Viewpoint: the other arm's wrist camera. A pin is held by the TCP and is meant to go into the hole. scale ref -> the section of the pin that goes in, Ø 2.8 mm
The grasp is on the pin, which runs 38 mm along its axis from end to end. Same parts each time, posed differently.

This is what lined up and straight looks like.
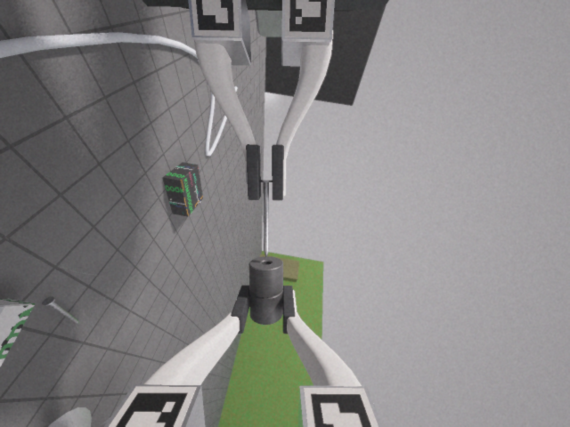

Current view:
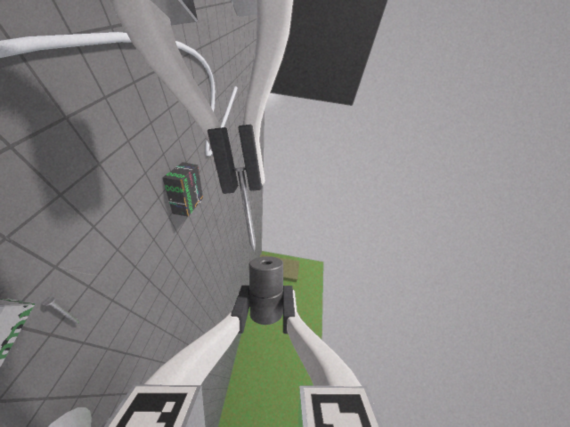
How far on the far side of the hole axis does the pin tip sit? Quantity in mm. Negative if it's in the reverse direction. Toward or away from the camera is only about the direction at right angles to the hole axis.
-5.9

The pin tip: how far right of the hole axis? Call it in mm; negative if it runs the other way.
-5.8

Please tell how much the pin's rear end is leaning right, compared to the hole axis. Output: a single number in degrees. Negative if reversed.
-8

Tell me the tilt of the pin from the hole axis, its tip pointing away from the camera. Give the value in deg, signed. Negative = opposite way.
8
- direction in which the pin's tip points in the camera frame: [0.10, 0.94, 0.32]

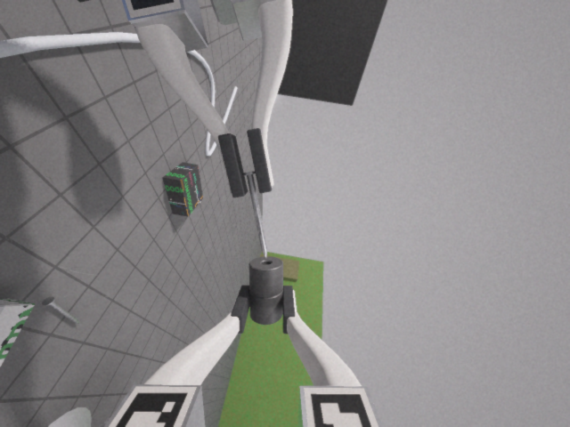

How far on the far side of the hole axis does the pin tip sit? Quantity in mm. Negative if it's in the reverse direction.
-10.1

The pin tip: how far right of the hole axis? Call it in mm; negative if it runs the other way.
-0.1

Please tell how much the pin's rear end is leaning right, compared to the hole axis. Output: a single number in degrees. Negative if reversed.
-10

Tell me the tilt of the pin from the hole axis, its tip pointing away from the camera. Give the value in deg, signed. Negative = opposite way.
-1
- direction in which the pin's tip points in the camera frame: [0.17, 0.97, 0.17]

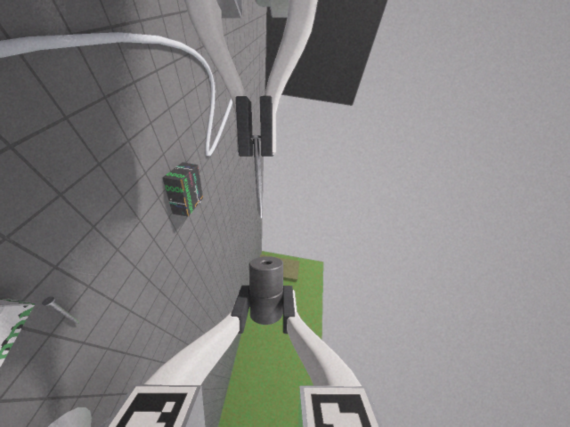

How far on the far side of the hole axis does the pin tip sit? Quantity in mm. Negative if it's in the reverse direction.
1.8

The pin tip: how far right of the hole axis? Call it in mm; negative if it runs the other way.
-2.6

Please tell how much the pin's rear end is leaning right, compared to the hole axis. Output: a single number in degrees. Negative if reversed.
-3

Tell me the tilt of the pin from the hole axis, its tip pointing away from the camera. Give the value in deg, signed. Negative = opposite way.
-1
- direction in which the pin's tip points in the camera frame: [0.05, 0.99, 0.16]

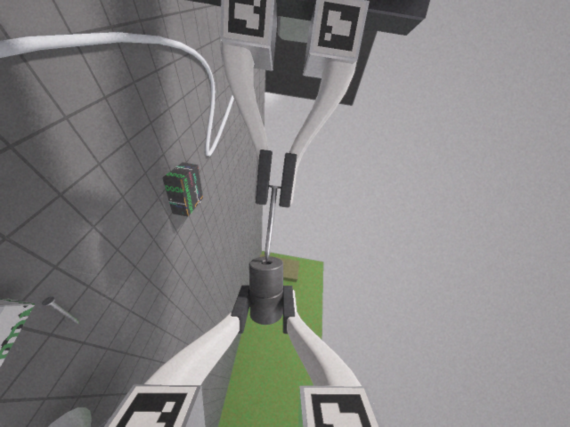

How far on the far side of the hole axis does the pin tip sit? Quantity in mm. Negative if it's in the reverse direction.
0.7

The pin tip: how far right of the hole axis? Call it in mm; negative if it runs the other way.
0.0

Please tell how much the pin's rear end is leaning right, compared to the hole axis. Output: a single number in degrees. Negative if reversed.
6

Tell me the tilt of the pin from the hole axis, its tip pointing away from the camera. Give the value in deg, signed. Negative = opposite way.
1
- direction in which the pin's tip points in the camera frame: [-0.12, 0.98, 0.18]

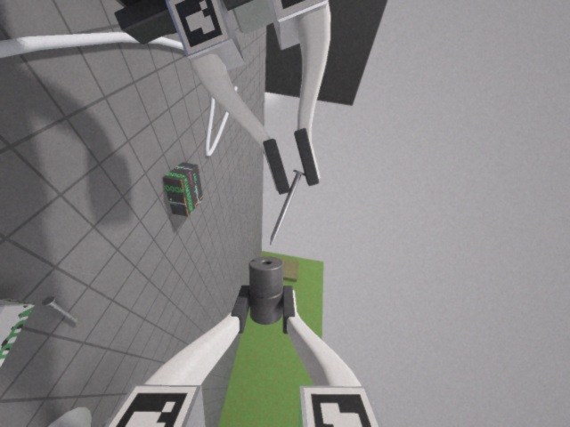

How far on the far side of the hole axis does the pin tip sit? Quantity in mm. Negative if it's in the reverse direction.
-0.4

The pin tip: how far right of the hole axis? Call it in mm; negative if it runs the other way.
1.9

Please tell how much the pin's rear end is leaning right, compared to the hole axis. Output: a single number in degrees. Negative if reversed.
21
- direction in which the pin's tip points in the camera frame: [-0.37, 0.92, 0.15]

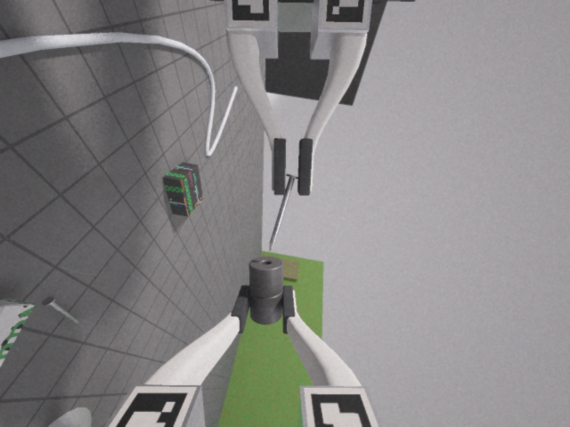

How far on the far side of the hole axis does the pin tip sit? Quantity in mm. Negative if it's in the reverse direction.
-0.6

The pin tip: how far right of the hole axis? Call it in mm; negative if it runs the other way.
1.7

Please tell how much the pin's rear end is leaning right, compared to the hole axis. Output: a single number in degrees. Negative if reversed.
16

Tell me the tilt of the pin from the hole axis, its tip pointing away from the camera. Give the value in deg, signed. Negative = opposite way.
2
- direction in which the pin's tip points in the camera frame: [-0.29, 0.94, 0.18]

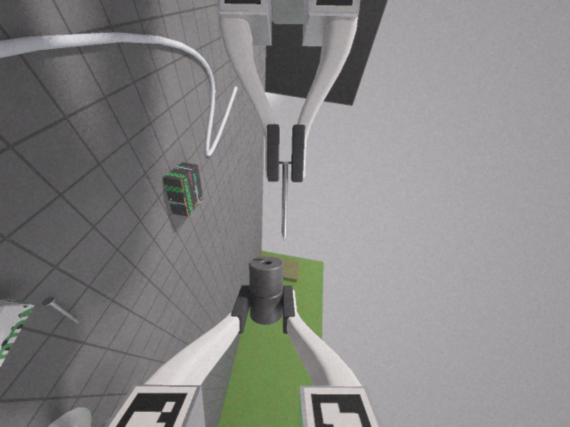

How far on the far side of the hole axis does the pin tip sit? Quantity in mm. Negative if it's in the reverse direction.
0.6

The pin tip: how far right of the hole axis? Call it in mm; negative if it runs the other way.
8.8

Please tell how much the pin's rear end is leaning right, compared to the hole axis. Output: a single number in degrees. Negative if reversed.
0

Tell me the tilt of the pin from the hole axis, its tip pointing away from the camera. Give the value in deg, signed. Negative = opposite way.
0
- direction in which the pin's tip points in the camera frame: [-0.01, 0.98, 0.18]
